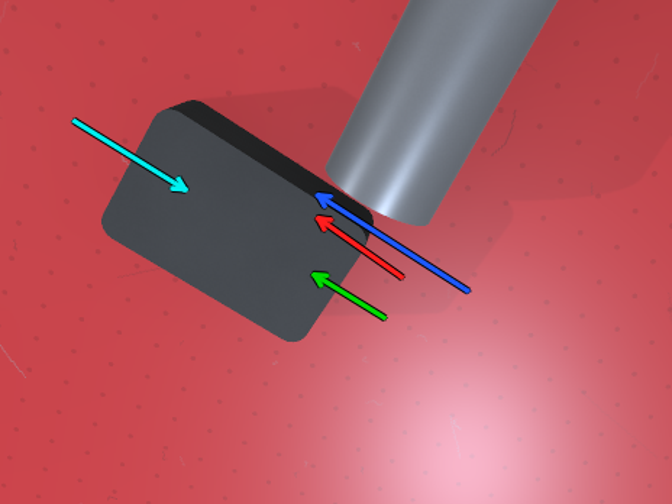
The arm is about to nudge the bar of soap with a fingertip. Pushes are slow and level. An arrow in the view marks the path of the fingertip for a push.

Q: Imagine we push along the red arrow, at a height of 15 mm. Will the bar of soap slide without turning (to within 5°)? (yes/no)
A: no
